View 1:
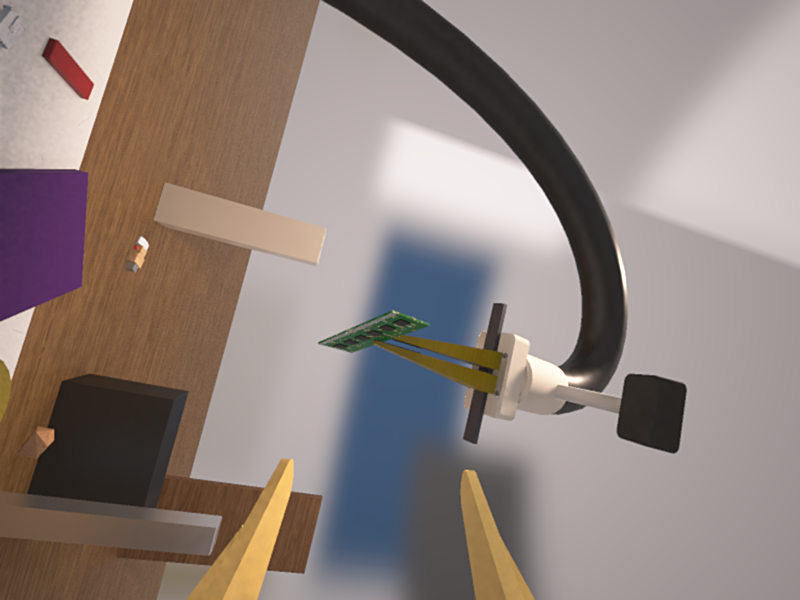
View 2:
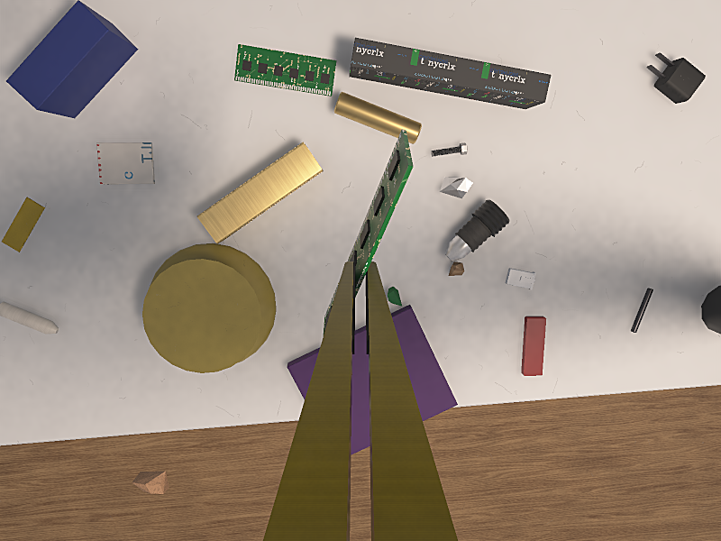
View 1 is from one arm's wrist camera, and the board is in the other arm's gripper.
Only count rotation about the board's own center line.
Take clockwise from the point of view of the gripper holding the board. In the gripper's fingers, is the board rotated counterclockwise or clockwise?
clockwise
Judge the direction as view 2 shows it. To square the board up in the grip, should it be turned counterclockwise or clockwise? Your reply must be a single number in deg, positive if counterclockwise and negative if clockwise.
+20
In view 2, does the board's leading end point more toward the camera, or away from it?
away
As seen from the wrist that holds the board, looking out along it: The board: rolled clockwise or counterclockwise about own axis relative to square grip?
clockwise
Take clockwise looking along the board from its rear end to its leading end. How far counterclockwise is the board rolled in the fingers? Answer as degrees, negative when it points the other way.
-20
